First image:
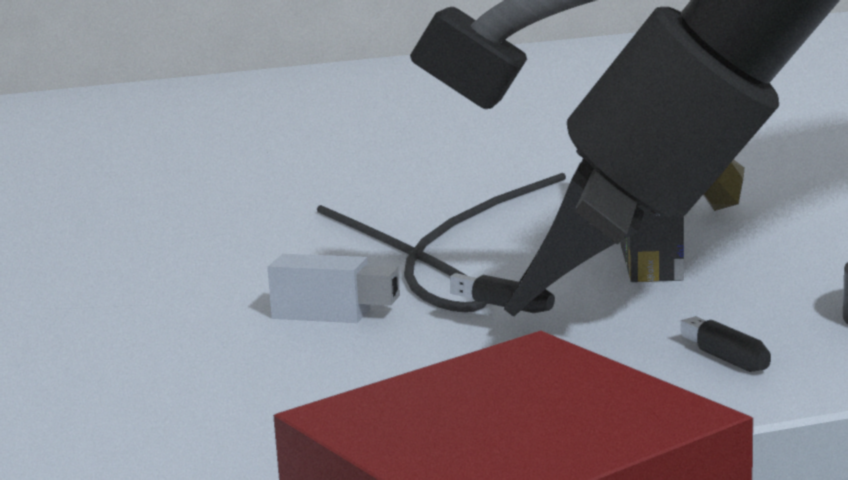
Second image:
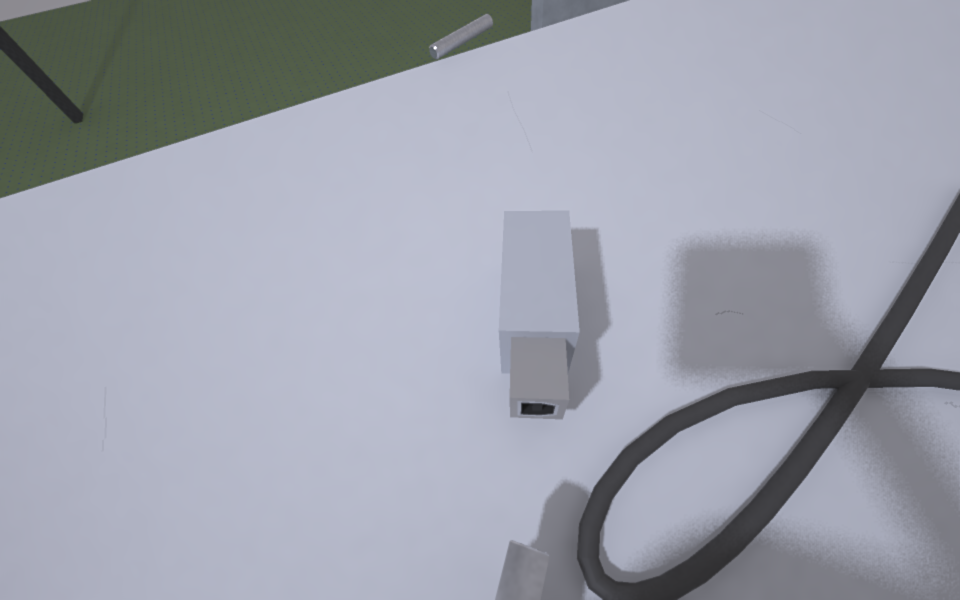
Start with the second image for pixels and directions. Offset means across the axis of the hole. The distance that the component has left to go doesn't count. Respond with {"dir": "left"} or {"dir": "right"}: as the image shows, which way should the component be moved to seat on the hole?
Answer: {"dir": "right"}

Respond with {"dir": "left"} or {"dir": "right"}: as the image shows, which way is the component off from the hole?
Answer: {"dir": "left"}

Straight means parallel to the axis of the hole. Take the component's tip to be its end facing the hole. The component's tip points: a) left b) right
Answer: b

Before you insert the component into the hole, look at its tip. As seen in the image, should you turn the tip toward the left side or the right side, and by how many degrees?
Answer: The left side, 14.8 degrees

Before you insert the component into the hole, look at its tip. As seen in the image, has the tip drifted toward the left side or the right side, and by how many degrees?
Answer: The right side, 14.8 degrees

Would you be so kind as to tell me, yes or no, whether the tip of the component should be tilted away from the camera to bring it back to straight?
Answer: Yes

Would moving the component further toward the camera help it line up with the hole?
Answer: No

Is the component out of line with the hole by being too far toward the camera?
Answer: Yes
